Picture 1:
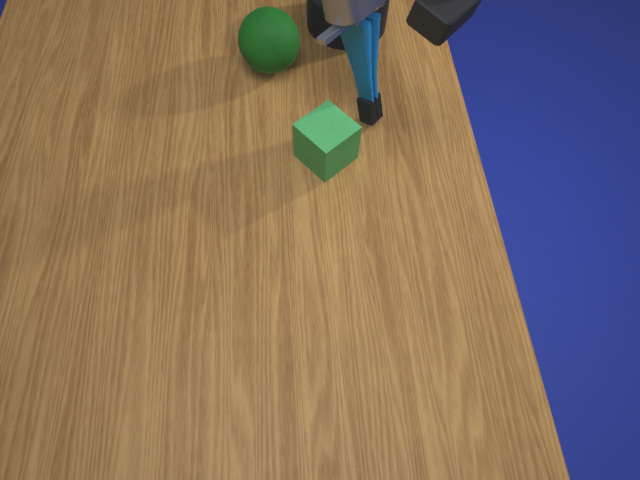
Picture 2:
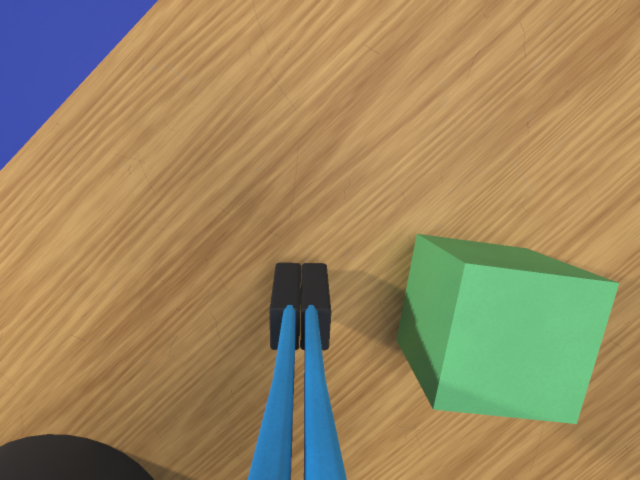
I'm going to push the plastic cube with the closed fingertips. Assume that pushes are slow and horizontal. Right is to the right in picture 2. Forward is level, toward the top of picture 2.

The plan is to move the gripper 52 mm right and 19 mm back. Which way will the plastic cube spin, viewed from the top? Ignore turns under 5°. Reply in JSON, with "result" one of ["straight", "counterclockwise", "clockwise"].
{"result": "counterclockwise"}

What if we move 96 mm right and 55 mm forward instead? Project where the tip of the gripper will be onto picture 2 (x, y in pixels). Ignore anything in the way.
(552, 140)
